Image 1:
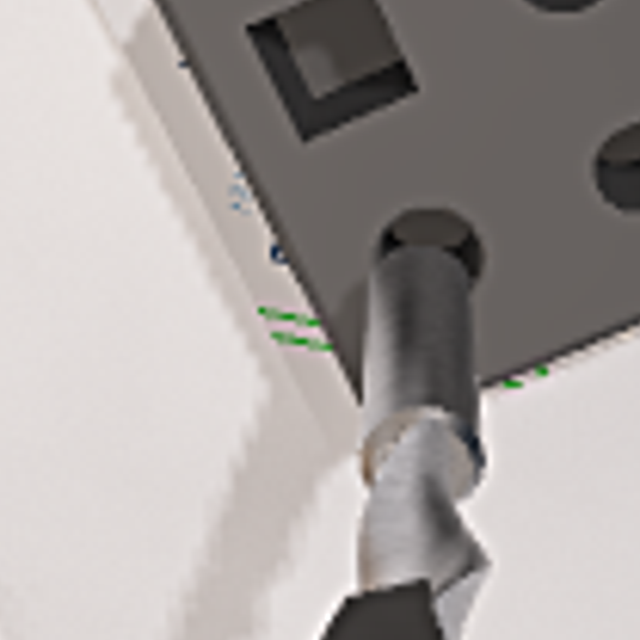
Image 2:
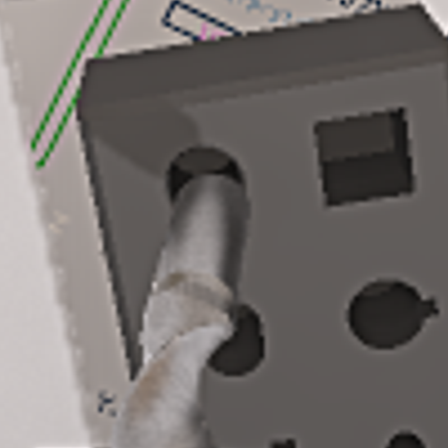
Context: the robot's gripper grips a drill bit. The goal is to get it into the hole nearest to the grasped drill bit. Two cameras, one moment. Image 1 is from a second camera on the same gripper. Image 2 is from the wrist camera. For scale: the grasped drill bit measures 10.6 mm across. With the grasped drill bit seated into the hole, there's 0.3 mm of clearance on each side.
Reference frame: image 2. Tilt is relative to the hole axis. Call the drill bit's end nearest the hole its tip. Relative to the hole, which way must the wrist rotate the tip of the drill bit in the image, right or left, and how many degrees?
Left, 6 degrees
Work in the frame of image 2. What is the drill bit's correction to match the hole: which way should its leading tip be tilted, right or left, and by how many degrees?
Left, 6 degrees
